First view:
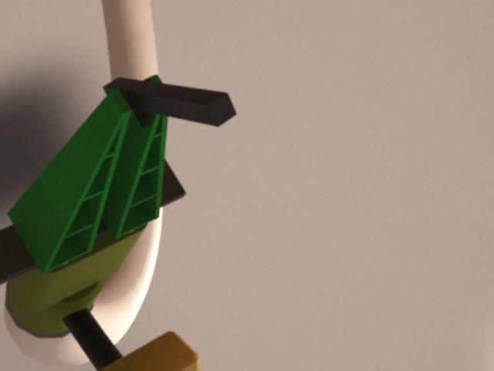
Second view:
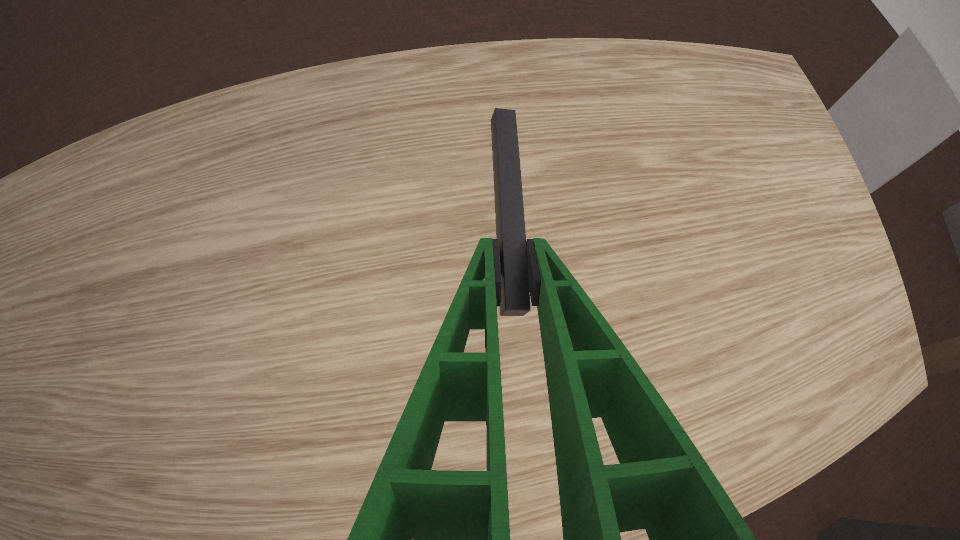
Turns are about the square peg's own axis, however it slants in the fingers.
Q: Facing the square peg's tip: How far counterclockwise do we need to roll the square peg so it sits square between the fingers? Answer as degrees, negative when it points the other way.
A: -11

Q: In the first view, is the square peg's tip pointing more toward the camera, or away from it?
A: toward
